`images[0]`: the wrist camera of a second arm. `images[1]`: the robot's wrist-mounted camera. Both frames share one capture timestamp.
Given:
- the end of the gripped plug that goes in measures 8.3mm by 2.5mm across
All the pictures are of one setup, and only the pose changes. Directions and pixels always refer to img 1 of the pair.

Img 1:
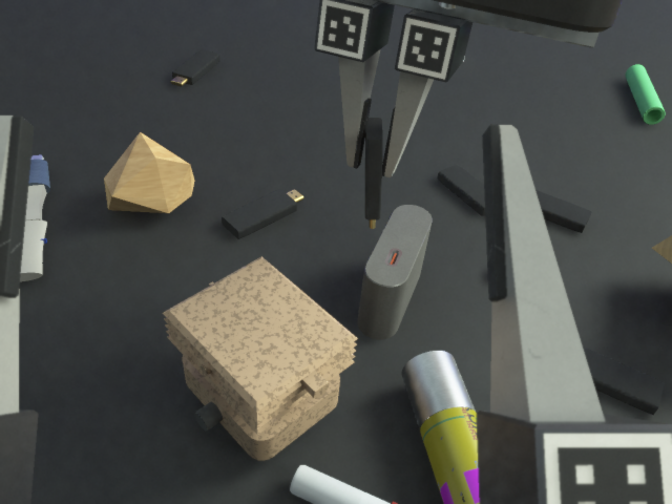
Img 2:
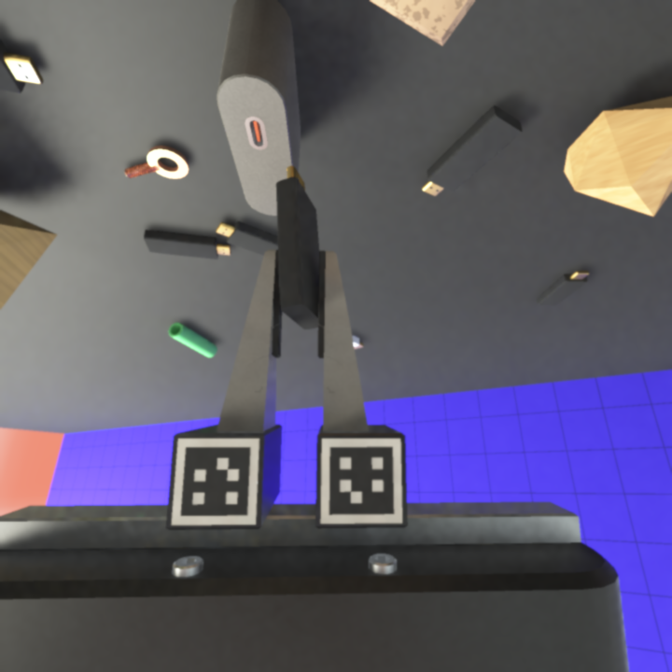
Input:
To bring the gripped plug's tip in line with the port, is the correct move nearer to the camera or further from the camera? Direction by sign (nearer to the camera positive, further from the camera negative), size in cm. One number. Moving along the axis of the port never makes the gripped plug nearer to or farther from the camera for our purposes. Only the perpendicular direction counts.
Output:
0.47
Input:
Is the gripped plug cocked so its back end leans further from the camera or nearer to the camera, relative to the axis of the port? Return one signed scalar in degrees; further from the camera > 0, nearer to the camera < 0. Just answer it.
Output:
1
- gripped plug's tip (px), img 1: (372, 222)
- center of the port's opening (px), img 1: (393, 257)
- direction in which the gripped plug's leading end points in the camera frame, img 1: [0.02, 0.74, 0.67]
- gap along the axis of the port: 1.25 cm

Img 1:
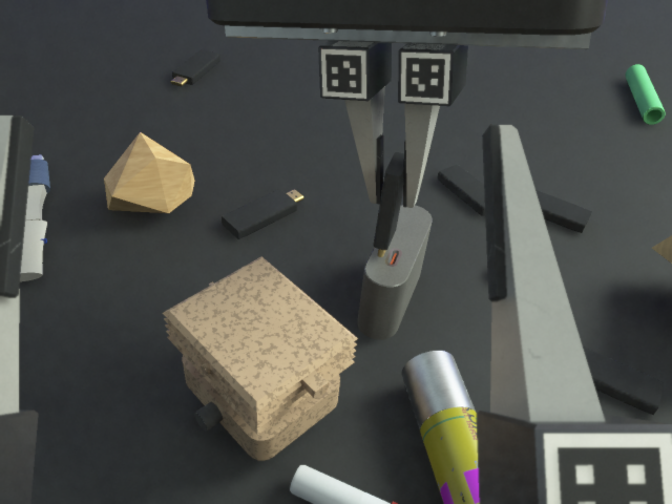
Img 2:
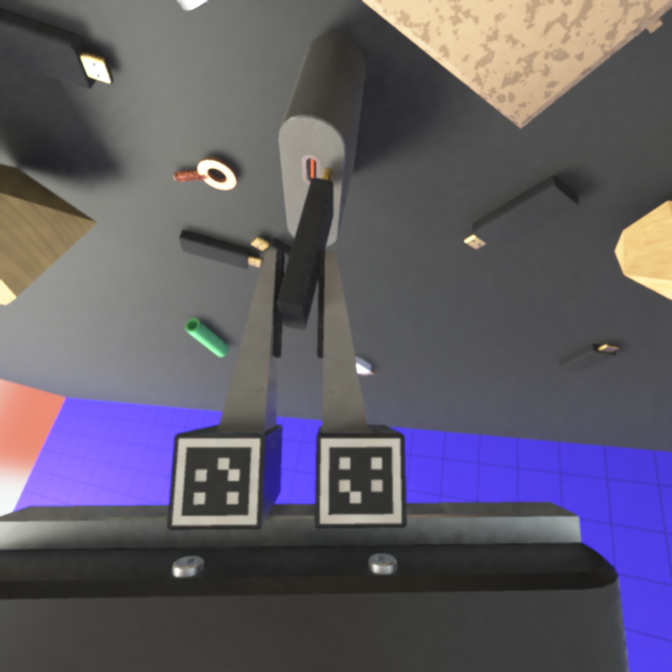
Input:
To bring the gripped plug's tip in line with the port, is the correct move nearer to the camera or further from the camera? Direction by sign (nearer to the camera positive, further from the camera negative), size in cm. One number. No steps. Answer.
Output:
0.13
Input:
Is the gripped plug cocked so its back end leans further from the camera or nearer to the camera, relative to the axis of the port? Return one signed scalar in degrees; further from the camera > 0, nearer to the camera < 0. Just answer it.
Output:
1
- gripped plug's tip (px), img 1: (382, 251)
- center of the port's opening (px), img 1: (393, 257)
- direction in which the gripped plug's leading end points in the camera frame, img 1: [-0.08, 0.73, 0.68]
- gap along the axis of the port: 0.12 cm

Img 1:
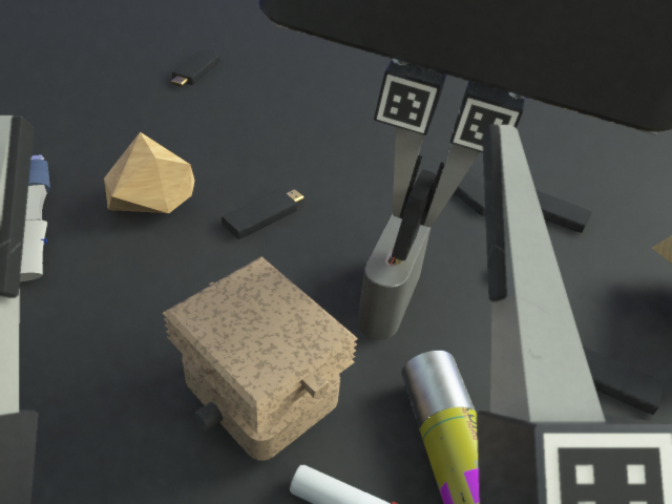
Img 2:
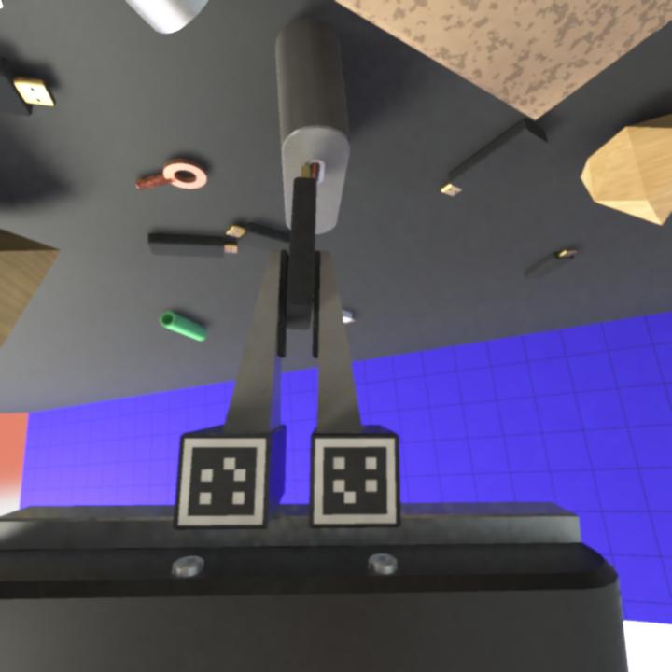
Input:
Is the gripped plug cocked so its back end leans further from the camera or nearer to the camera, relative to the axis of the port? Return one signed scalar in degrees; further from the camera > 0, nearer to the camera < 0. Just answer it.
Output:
-9
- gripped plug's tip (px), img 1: (400, 256)
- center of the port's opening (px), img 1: (393, 257)
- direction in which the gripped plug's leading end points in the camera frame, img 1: [-0.11, 0.59, 0.80]
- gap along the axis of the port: 0.07 cm

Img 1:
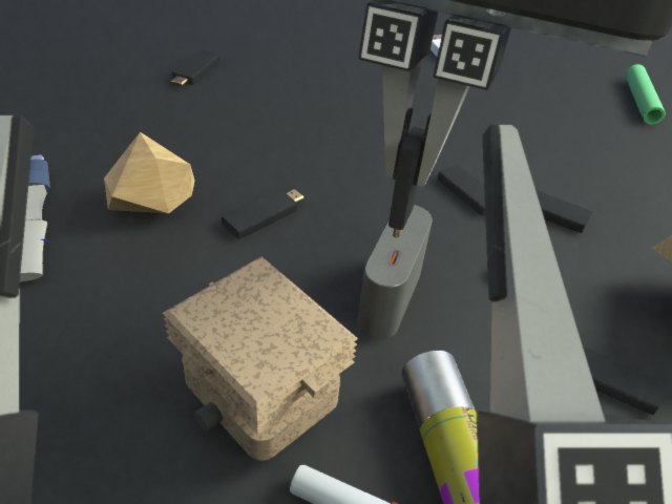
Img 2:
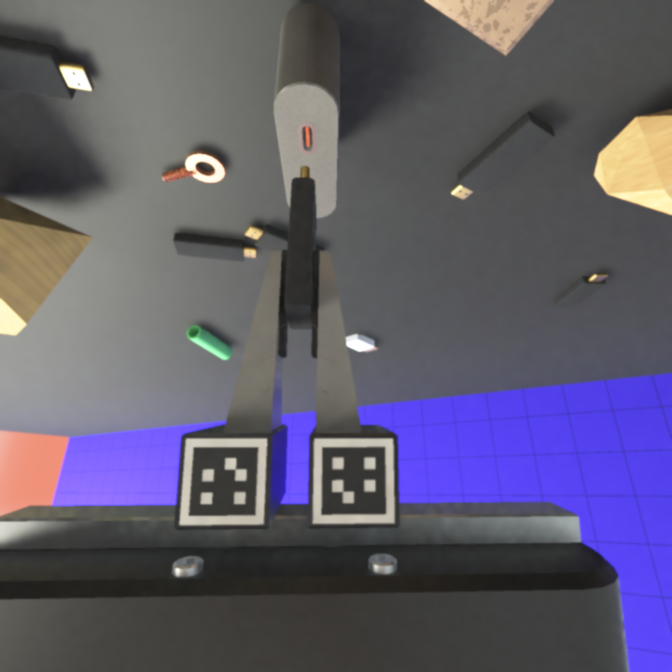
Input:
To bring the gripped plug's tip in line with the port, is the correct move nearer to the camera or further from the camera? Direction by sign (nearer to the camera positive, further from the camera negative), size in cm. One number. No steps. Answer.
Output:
0.00
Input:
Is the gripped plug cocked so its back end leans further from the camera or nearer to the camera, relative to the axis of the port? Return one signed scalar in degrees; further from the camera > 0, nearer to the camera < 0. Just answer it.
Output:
0
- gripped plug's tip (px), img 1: (398, 231)
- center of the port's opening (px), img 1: (393, 257)
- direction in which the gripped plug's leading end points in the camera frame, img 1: [-0.06, 0.72, 0.69]
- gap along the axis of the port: 1.39 cm
